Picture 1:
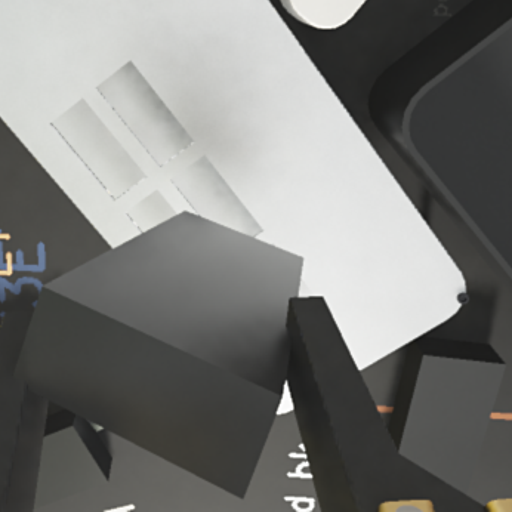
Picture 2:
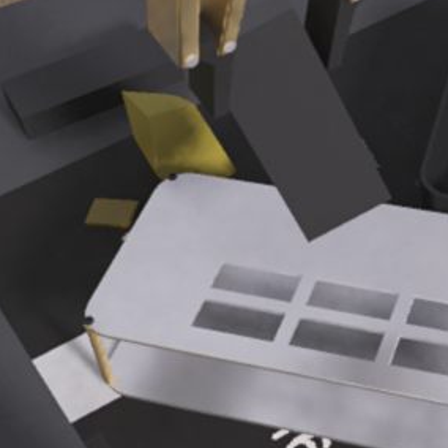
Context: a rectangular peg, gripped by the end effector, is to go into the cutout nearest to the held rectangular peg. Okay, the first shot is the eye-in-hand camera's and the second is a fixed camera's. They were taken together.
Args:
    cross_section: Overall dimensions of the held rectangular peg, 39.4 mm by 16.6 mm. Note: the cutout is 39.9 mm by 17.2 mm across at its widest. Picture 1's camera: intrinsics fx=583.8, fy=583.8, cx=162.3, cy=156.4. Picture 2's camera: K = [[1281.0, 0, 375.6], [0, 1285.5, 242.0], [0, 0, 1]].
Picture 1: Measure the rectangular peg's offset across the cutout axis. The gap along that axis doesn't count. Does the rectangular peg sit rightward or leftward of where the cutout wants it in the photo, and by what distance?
Rightward, 3.5 mm
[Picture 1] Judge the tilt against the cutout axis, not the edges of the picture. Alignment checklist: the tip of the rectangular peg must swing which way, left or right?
left
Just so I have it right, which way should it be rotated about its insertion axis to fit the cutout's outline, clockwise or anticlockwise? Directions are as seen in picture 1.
Clockwise
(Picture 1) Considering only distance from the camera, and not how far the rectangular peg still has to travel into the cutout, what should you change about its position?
Move it farther from the camera
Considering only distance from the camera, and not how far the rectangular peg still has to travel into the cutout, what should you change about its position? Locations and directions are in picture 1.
Move it farther from the camera
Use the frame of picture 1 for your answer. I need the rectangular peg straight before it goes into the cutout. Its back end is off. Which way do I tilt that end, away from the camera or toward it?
Away from the camera.
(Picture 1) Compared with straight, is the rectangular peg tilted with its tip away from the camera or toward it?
It's tilted with its tip away from the camera.
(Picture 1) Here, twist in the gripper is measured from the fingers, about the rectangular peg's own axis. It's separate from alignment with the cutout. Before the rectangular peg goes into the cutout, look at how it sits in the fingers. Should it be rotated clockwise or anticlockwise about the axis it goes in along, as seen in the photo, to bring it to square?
It should be rotated anticlockwise.
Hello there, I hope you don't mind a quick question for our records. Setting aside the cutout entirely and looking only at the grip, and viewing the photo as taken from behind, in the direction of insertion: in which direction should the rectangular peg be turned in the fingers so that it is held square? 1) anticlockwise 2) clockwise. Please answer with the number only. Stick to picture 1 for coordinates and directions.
1
